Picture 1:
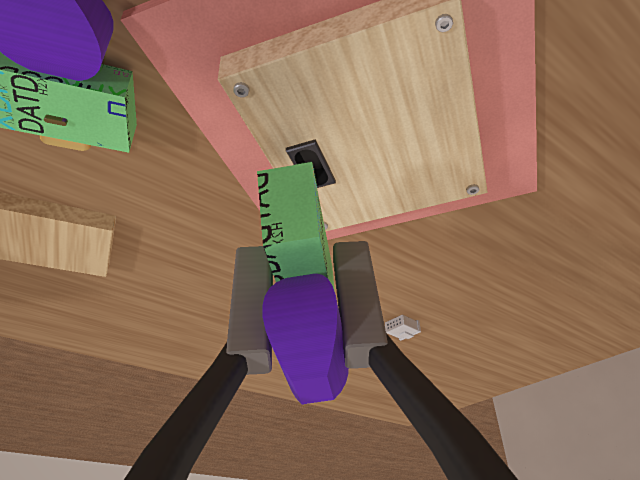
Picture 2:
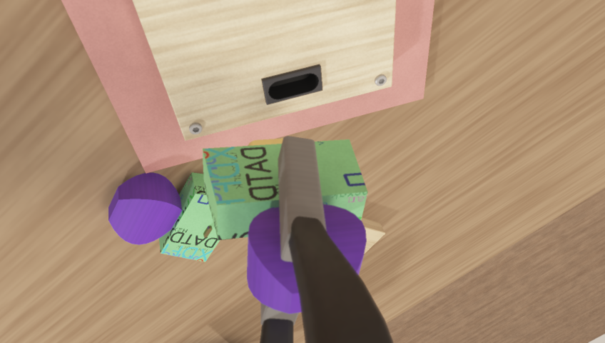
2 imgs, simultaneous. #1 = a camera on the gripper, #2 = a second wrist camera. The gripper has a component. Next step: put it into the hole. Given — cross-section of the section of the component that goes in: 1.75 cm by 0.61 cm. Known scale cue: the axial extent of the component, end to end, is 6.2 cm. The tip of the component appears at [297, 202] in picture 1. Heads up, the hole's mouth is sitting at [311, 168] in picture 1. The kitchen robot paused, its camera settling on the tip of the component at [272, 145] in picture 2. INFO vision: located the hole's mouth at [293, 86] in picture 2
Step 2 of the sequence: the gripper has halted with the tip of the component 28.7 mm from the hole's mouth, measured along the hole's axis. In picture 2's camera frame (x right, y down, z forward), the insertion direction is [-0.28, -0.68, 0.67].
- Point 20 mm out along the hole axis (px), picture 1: [312, 210]
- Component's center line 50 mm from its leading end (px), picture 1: [309, 345]
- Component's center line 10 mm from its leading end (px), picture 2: [277, 164]
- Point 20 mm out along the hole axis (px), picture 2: [309, 118]
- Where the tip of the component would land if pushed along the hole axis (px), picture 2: [253, 96]
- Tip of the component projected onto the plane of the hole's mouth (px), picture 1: [296, 139]

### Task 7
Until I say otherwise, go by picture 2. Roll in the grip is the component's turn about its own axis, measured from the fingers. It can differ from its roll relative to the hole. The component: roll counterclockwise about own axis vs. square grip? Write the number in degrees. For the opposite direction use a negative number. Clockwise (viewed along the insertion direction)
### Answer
+7

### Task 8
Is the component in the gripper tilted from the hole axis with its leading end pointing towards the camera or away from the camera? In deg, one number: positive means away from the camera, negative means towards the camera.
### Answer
+5

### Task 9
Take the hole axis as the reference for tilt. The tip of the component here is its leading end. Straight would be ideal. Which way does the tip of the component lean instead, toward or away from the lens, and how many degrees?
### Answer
Away from the lens, 5°

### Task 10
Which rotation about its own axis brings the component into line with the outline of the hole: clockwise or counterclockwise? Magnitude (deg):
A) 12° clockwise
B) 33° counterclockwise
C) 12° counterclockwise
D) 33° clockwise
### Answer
C

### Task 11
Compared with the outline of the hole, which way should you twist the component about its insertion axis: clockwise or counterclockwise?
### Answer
Twist it counterclockwise.

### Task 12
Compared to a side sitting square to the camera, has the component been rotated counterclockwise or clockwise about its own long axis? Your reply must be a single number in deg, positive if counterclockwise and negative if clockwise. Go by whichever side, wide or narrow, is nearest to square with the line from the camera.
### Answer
-16

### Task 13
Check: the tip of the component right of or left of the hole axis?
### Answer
Left

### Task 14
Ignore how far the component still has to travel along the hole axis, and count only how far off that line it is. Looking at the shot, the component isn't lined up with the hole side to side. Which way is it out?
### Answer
Left

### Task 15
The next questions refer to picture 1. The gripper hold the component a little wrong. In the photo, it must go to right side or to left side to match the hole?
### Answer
Right side
